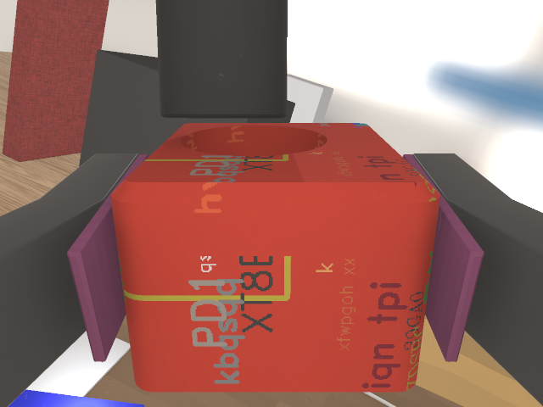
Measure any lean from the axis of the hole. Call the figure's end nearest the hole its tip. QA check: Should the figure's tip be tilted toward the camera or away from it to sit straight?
The tip should be tilted 10° away from the camera.
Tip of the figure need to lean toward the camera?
No
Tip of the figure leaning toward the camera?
Yes
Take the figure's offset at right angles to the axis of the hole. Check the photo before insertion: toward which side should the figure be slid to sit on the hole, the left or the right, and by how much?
The right, 6 mm
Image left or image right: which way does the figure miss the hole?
Image left
